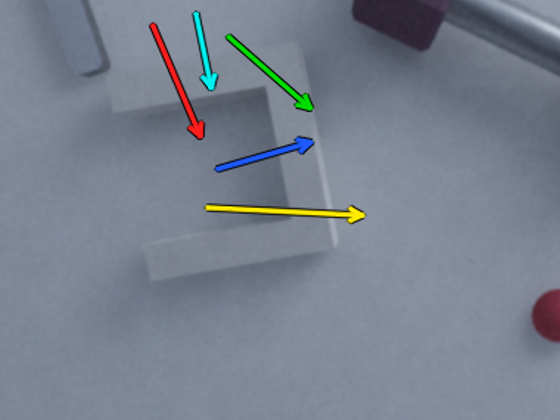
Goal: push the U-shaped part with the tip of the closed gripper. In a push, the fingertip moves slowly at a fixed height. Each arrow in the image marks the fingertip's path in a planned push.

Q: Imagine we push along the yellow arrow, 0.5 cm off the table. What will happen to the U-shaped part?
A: It slides, and turns counterclockwise by about 20° (seen from above).
